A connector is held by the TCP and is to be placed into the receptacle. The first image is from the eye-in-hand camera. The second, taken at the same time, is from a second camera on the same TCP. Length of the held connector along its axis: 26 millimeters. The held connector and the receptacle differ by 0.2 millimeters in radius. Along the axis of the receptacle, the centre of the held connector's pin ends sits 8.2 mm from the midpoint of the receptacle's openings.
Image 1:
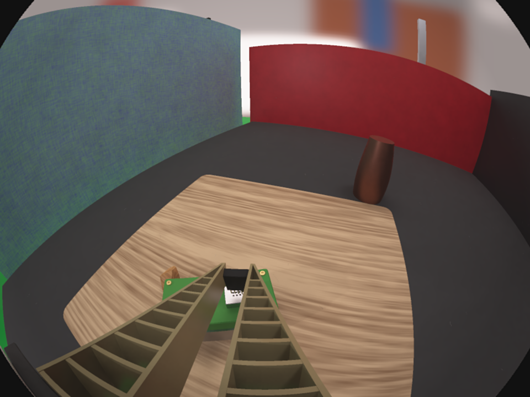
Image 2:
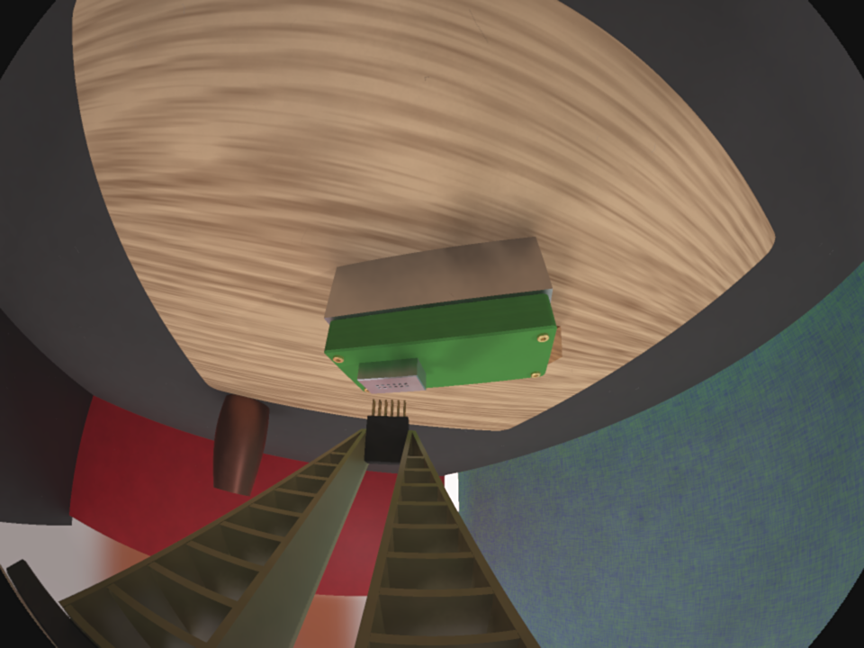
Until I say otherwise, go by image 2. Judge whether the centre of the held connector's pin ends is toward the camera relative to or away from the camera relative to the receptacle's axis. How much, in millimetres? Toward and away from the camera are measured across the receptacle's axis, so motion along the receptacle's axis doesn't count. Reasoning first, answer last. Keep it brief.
Image 2: leading end at (389, 401), receptacle at (392, 385)
Image 1: leading end at (240, 291), receptacle at (241, 293)
Let g be the gap along the axis, d the offset away from image 2's camera, and s the offset to the right in image 2
s ≈ -0.7 mm
In image 2 it looks 6.3 mm out along the axis: 0.92 g + 0.38 d = 6.3
In image 1 it looks 0.9 mm out along the axis: 0.47 g + 0.82 d + 0.34 s = 0.9
Solving: g = 8.2 mm, d = -3.3 mm
Answer: Toward, 3.3 mm
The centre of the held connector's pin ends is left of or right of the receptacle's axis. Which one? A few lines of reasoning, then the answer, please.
Leading end at (389, 401), receptacle at (392, 385)
Gap along the axis ≈ 8.2 mm
Pushed straight in, it lands at (390, 382)
Its miss has a component of 1.7 px left
Scale that way ≈ 2.35 px/mm
Offset = 1.7 / 2.35 = 0.7 mm
Answer: Left
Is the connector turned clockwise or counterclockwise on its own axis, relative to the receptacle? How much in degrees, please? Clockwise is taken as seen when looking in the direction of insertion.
Clockwise, 12°
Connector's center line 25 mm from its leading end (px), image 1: (236, 273)
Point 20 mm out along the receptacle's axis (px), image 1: (238, 279)
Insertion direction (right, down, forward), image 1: [0.00, 0.83, 0.56]
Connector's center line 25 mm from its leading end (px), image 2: (386, 461)
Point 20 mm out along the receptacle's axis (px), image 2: (389, 430)
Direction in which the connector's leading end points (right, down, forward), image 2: [0.00, -0.83, 0.56]
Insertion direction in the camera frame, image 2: [0.00, -0.83, 0.56]
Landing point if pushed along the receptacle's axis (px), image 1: (241, 296)
